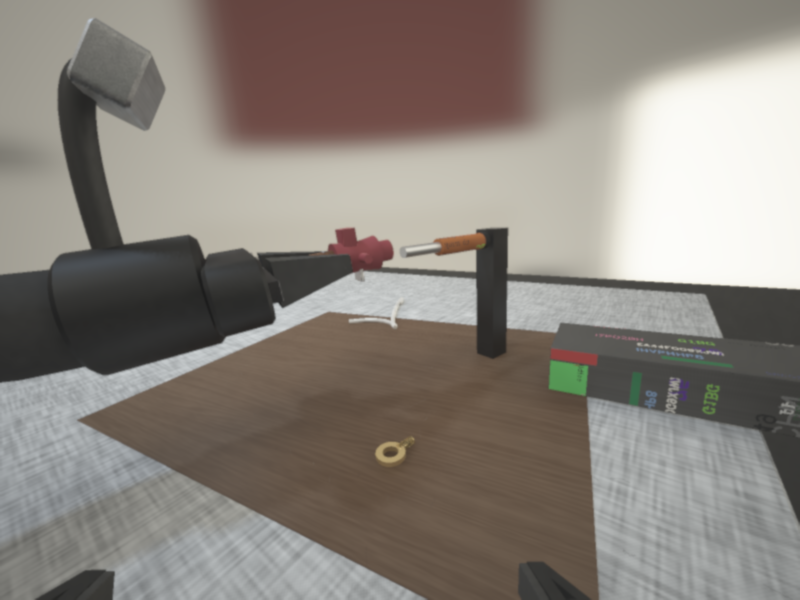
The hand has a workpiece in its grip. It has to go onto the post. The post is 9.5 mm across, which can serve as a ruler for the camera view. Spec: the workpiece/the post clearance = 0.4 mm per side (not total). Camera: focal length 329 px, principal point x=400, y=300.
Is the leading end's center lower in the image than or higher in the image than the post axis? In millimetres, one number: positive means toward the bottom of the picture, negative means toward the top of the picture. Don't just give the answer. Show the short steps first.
Leading end at x=389, y=249, post at x=402, y=252
Gap along the axis ≈ 13.8 mm
Pushed straight on, it lands at x=402, y=247
Its miss has a component of 4.6 px toward the top of the picture
Scale that way ≈ 1.24 px/mm
Offset = 4.6 / 1.24 = 3.7 mm
So: -3.7

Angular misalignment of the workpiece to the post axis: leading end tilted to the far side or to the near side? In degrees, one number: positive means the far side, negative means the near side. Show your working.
Leading end at x=389, y=249
30 mm back along its center line: x=353, y=257
If it were straight, that would be at x=356, y=254
The difference has a component of 3.4 px to the far side
At about 0.67 px/mm, that's 3.4 / 0.67 = 5.1 mm
Its back end leans asin(5.1 / 30) = 10° that way, so its leading end points to the near side
So: -10

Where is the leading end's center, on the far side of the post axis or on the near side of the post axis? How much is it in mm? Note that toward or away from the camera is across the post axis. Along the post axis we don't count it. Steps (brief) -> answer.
Leading end at x=389, y=249, post at x=402, y=252
Gap along the axis ≈ 13.8 mm
Pushed straight on, it lands at x=402, y=247
Its miss has a component of 0.5 px to the near side
Scale that way ≈ 0.75 px/mm
Offset = 0.5 / 0.75 = 0.7 mm
So: near side, 0.7 mm
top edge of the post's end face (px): x=402, y=246
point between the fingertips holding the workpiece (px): x=342, y=260
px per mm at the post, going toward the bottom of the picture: 1.2
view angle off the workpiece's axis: 64°
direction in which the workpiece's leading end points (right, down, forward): [0.87, -0.25, 0.43]
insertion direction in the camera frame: [0.79, -0.20, 0.58]
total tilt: 10°
